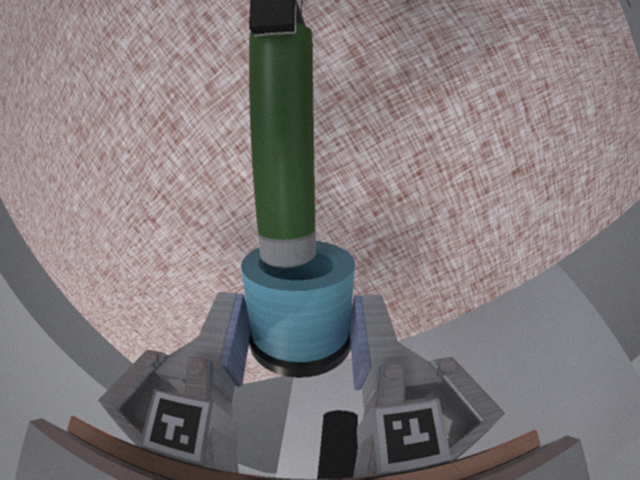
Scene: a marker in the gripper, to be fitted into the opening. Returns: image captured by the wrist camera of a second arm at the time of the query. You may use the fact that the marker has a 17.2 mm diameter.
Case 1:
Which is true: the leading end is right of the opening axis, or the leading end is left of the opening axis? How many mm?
left, 3 mm
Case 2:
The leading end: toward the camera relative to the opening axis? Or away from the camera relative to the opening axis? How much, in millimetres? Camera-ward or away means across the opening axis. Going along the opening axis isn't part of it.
0 mm
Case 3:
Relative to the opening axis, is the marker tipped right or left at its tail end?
left
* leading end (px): (288, 256)
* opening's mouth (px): (298, 260)
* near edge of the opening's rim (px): (299, 277)
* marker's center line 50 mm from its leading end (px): (281, 85)
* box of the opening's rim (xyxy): [262, 246, 333, 277]
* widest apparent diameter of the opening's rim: 70 px
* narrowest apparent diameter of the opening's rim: 31 px
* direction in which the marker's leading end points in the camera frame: [0.01, 0.92, 0.38]
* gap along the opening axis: 2 mm
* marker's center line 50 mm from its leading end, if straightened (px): (286, 85)
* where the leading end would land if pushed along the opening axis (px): (288, 261)
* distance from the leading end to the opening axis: 3 mm
